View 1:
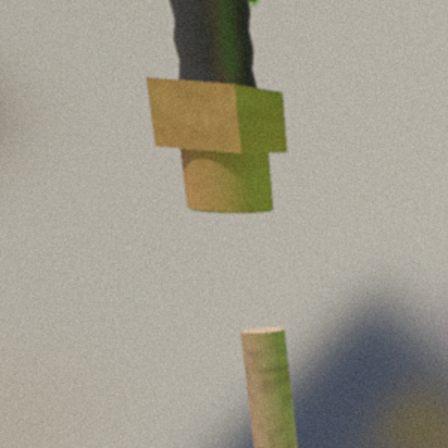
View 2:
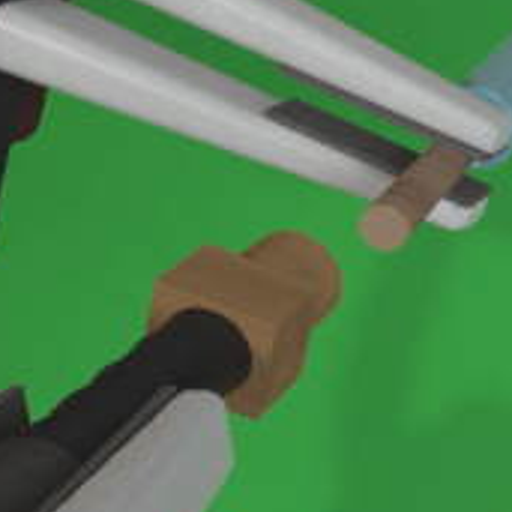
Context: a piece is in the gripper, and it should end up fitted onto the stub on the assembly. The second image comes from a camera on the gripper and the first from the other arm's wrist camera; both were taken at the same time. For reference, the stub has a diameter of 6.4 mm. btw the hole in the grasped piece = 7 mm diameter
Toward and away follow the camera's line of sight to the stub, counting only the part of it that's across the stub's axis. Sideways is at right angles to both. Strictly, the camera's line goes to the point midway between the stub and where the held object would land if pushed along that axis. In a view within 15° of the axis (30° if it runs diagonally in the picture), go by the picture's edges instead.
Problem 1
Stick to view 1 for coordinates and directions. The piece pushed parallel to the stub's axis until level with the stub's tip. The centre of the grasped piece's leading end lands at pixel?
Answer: [246, 333]

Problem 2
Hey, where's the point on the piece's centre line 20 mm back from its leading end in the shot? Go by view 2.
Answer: [197, 358]

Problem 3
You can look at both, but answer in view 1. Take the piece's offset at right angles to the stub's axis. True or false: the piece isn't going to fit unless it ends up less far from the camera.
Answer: False

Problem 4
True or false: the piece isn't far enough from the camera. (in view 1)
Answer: True

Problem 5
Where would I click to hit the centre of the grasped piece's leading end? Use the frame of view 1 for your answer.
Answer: [231, 209]

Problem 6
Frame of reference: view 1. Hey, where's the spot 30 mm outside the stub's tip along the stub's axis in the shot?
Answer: [241, 146]

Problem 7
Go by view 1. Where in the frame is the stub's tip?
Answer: [262, 330]

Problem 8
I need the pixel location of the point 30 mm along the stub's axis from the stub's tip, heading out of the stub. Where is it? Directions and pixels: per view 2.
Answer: [293, 327]

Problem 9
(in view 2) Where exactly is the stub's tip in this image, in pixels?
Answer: [384, 227]

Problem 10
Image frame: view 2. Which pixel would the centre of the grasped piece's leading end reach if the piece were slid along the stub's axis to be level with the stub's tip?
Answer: [356, 214]

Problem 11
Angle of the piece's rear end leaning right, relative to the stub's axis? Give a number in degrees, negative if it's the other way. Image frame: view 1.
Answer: 1

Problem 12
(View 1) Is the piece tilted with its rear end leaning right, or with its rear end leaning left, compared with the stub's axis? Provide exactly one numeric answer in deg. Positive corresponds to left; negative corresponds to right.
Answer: -1

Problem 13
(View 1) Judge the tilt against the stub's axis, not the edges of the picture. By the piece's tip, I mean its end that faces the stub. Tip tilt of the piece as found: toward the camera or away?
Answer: As found, the tip is tilted 7° away from the camera.

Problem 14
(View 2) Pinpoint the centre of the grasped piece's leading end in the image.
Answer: [296, 275]

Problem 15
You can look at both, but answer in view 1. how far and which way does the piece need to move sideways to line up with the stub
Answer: 2 mm right

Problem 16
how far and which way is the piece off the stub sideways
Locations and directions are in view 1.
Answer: 2 mm left

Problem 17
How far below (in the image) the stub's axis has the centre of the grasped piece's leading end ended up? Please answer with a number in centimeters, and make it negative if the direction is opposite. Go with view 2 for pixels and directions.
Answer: -0.2

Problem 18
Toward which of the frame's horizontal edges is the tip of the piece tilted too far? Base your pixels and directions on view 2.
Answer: Toward the top edge

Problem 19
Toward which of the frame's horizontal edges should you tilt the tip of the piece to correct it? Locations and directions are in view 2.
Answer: Toward the bottom edge
